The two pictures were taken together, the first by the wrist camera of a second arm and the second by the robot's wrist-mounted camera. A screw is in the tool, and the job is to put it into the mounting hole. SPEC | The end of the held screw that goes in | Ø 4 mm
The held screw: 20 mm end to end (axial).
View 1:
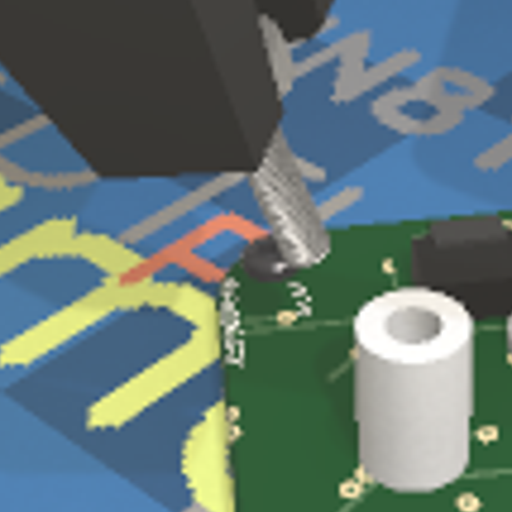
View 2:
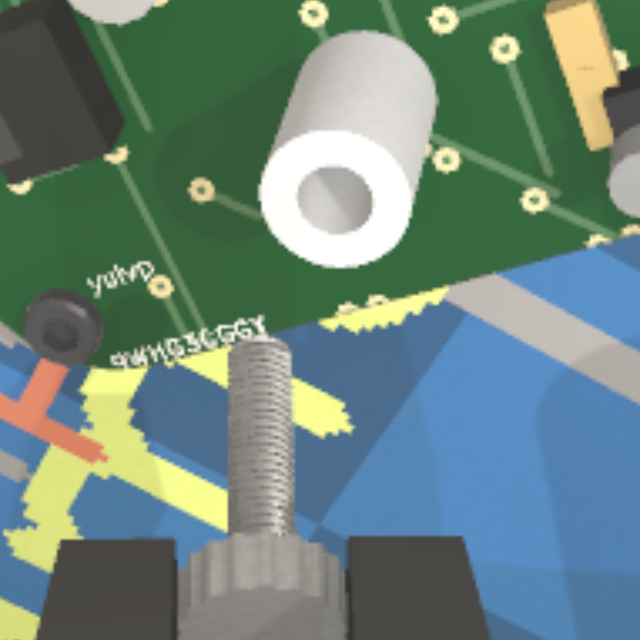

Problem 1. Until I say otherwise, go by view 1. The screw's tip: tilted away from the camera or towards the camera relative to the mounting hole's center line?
Away
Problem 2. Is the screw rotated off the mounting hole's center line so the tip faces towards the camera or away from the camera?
Away
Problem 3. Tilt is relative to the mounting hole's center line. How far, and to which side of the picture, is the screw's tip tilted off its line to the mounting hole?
17° to the right
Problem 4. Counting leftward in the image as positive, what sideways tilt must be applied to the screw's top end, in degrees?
-17°
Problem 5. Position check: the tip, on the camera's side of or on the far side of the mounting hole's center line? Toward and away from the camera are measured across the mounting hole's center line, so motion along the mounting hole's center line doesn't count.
Far side
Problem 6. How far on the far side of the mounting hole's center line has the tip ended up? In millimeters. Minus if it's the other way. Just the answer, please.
6.6
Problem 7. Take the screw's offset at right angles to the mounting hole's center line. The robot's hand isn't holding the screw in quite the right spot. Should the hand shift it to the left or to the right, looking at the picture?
It should shift it to the right.
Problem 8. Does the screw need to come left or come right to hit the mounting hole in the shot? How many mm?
Right, 8.1 mm
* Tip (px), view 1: [308, 251]
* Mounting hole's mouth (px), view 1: [413, 325]
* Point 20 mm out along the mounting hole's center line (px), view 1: [411, 102]
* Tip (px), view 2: [260, 355]
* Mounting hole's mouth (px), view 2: [335, 200]
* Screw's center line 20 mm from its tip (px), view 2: [262, 628]
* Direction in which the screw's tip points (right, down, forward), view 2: [0.00, -0.84, 0.54]
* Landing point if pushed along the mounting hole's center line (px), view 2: [267, 333]
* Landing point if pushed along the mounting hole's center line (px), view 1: [309, 275]
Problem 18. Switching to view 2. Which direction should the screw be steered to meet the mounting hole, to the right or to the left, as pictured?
It should be steered to the right.
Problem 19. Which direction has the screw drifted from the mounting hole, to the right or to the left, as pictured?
It has drifted to the left.
